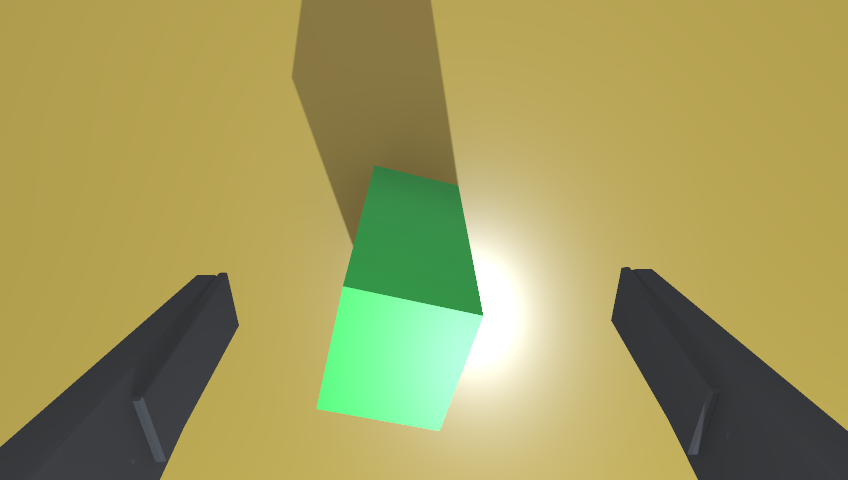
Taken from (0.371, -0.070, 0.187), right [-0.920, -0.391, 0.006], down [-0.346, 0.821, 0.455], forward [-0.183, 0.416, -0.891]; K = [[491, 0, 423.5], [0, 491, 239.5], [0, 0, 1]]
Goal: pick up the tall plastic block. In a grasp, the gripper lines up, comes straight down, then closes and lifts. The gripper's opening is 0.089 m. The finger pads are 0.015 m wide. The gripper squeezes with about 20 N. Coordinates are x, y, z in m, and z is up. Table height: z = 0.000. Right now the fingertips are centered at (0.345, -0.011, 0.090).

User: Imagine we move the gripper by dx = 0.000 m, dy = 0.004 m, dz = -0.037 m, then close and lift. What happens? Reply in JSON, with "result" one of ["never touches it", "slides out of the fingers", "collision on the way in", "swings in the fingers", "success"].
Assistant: {"result": "success"}

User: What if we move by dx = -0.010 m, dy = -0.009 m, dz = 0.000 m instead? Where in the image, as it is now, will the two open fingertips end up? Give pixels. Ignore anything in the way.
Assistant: (287, 283) and (674, 277)

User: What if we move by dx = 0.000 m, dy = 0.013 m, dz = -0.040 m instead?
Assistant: (267, 259) and (547, 255)

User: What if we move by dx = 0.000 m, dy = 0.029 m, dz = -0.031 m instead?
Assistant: (246, 315) and (529, 311)

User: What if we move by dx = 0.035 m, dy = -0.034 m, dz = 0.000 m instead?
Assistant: (94, 102) and (559, 96)
